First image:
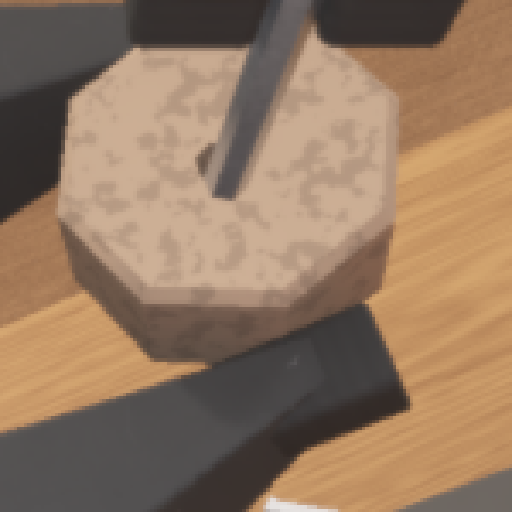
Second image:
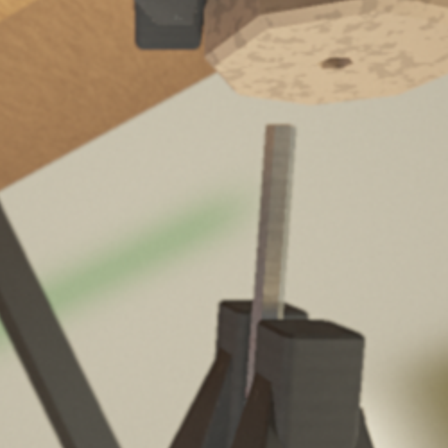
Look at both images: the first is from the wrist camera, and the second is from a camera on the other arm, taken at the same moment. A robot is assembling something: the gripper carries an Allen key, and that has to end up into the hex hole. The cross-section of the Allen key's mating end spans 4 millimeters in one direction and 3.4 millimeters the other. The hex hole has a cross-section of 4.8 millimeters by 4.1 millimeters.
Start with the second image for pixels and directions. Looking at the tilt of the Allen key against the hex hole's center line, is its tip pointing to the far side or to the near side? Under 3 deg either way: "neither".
Near side

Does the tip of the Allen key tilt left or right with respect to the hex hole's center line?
Right

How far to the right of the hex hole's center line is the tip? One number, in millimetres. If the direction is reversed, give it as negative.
-7

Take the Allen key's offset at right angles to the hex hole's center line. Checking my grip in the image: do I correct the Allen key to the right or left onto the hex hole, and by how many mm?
Right, 7 mm

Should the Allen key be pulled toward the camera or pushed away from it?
pushed
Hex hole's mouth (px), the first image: [217, 161]
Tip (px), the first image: [224, 184]
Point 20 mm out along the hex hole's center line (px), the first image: [212, 39]
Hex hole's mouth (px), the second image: [335, 63]
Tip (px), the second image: [281, 124]
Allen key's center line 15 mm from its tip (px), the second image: [272, 243]
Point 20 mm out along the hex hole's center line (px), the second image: [340, 216]
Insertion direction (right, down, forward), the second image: [0.00, -0.99, 0.13]
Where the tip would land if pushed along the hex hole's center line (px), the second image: [279, 58]
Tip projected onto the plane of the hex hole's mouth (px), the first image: [226, 229]
